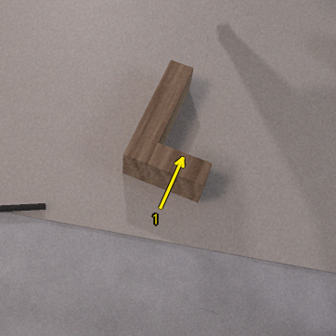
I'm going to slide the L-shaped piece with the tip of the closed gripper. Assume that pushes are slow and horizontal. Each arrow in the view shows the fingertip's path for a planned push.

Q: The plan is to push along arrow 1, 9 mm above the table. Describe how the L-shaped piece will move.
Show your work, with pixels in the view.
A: The push goes from (160, 207) to (182, 158).
In the view, it goes mostly up.
The center of mass is at (164, 135). Projected to the push's height, it's at (163, 139).
The push's line passes right of the center of mass.
Pushing up, right of the center of mass, turns it counterclockwise.
Answer: It slides, and turns counterclockwise by about 25° (seen from above).
